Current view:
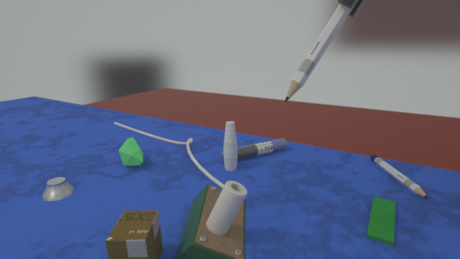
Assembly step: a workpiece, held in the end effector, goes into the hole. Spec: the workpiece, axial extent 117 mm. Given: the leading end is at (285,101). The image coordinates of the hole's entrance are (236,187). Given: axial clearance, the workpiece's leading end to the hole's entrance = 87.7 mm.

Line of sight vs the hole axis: 62 deg
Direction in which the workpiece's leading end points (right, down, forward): [-0.54, 0.84, 0.02]
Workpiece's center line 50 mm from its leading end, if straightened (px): (316,40)

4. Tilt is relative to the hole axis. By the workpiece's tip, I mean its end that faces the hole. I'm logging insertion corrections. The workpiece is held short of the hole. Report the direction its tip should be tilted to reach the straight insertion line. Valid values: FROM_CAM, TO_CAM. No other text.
FROM_CAM

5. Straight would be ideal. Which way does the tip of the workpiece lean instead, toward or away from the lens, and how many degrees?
Toward the lens, 17°
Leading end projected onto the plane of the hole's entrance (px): (239,190)
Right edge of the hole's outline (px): (242,190)

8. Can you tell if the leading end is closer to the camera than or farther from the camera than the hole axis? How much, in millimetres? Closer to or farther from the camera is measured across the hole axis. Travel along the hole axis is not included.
Closer, 2.4 mm

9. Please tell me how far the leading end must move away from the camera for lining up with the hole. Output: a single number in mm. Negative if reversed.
2.4

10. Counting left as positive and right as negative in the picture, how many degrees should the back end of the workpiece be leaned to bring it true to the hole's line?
5°

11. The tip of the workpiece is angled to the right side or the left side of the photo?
It is angled to the left side.
